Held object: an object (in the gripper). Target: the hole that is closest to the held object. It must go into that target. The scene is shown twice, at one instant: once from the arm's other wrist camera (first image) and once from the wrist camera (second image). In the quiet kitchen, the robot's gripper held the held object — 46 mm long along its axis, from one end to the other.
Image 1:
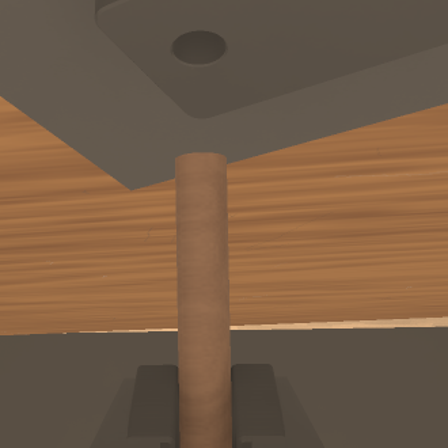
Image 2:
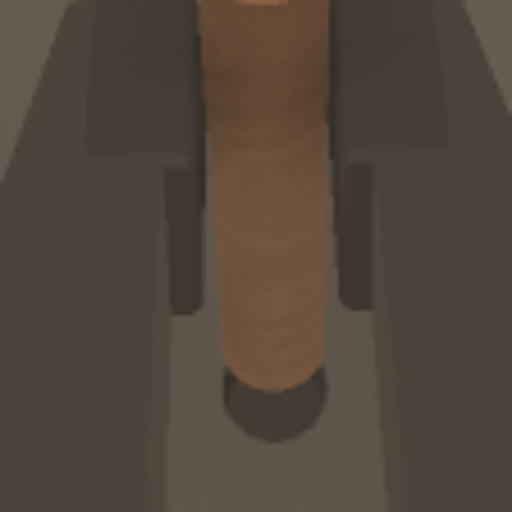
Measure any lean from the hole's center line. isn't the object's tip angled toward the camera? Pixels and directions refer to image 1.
yes
